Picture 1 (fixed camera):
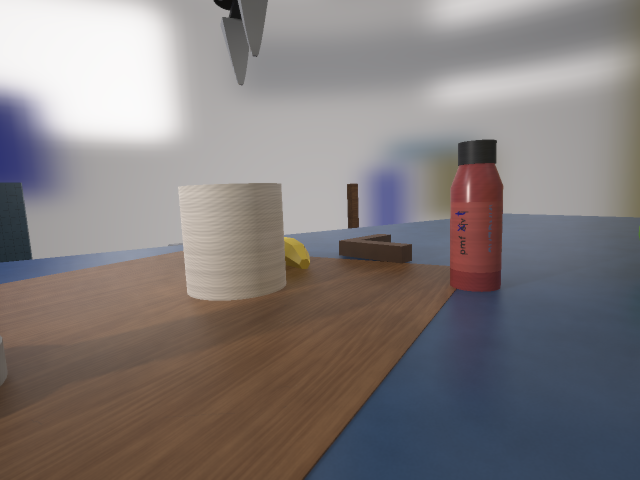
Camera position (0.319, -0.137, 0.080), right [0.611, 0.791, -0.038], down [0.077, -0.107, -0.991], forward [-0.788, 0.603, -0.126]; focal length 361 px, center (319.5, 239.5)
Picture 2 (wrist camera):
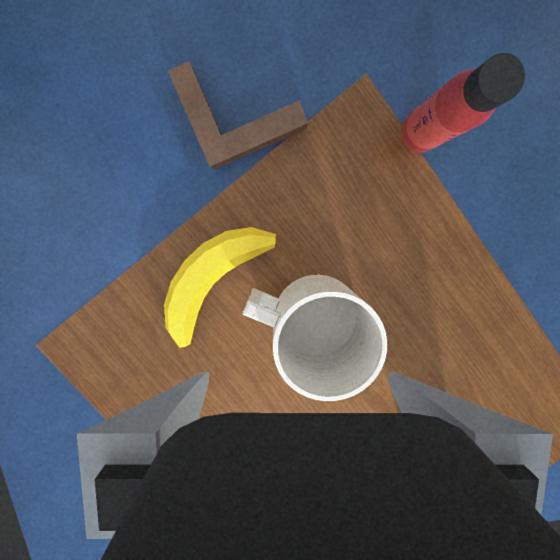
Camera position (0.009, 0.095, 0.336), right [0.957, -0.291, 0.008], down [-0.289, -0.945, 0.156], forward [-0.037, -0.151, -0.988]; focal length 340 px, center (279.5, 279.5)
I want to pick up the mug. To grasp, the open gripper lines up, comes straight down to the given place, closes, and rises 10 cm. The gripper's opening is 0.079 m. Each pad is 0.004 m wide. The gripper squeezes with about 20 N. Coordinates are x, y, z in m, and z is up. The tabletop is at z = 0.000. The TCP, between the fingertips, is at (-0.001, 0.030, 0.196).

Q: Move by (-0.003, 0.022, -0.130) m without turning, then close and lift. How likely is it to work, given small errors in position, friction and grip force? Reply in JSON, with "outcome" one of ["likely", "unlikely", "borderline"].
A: {"outcome": "unlikely"}
